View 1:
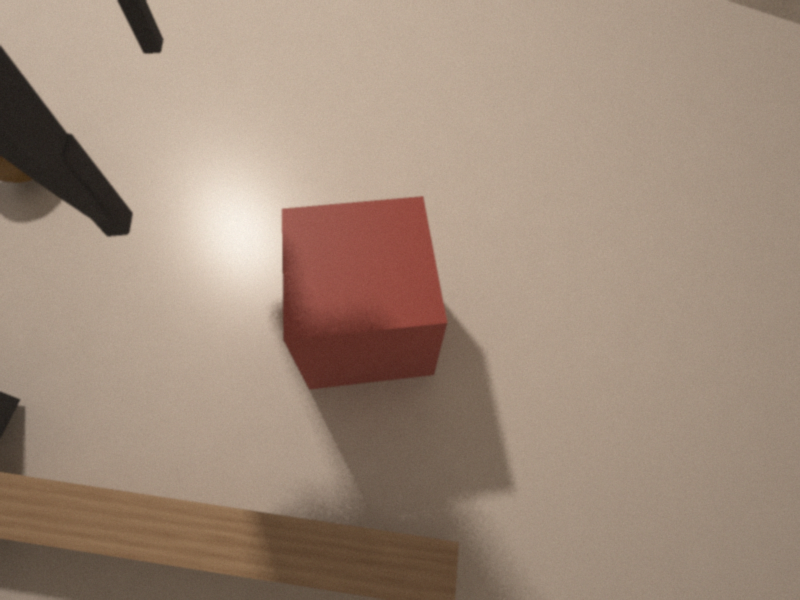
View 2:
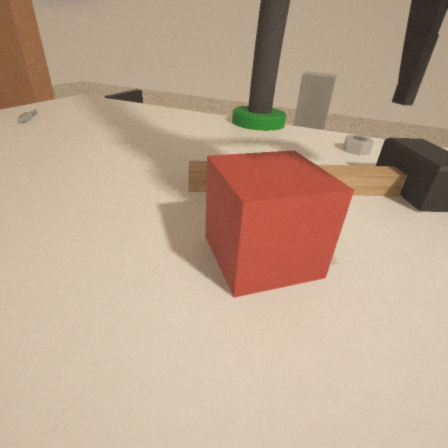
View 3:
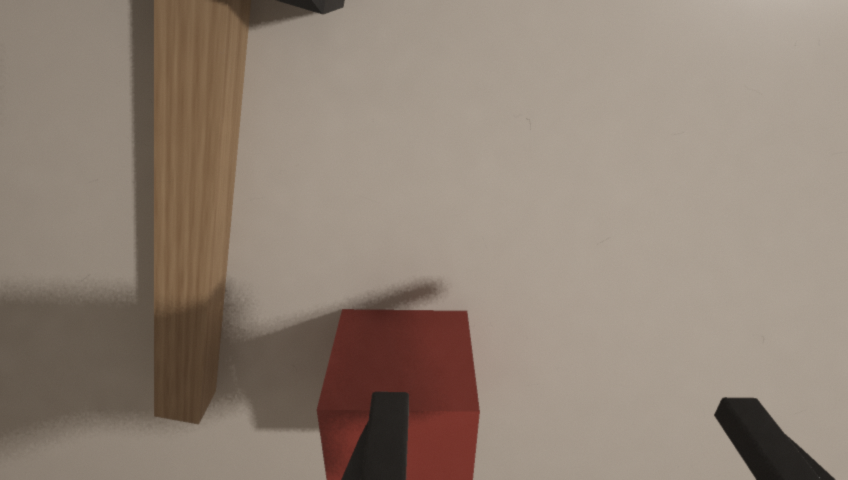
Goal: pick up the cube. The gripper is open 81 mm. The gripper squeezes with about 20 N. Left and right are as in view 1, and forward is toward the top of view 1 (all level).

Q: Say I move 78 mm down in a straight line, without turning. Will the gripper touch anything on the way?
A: No
